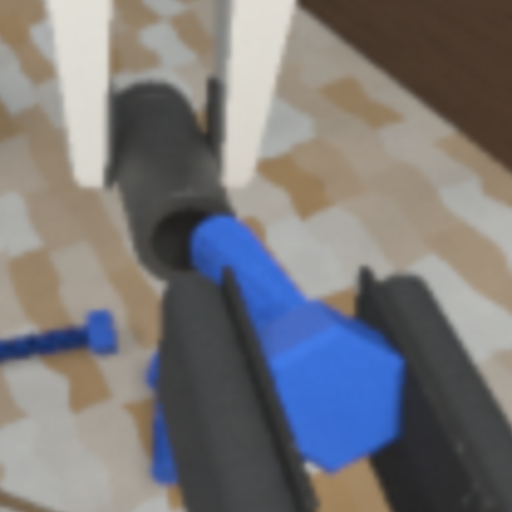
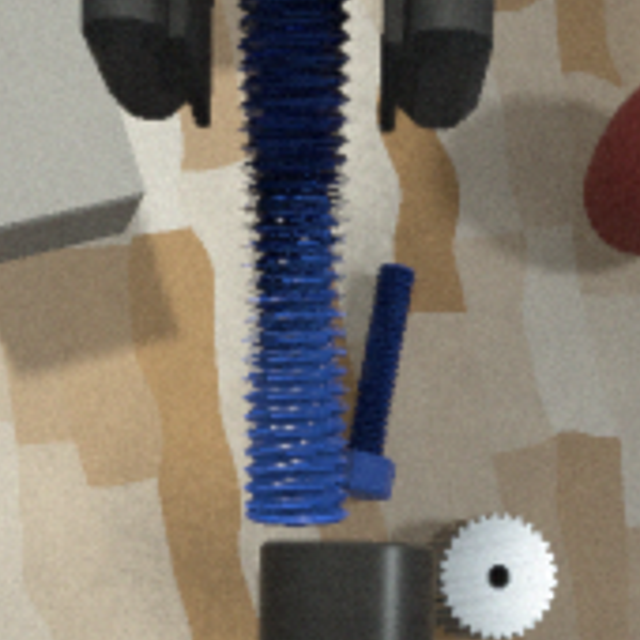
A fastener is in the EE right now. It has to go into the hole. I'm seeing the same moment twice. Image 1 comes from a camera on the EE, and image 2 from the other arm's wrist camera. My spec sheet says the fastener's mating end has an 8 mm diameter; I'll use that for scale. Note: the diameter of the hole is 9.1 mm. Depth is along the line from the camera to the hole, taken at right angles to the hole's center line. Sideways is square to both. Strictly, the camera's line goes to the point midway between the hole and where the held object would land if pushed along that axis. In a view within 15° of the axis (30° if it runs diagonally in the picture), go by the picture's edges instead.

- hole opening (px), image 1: [187, 240]
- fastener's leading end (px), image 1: [222, 246]
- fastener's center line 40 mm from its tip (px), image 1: [314, 373]
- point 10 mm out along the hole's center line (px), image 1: [201, 283]
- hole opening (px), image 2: [348, 544]
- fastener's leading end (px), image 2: [296, 518]
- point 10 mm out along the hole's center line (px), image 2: [352, 410]
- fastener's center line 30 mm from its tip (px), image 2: [294, 87]
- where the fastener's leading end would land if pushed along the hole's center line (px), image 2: [295, 542]
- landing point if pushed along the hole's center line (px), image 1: [219, 238]
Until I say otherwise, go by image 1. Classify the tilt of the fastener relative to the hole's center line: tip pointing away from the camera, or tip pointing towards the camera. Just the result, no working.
away
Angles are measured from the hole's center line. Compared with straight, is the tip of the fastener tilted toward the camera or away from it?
The tip is tilted 12° away from the camera.
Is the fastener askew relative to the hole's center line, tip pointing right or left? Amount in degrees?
left, 6°
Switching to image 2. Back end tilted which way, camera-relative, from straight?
Toward the camera.
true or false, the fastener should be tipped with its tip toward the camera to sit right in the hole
true
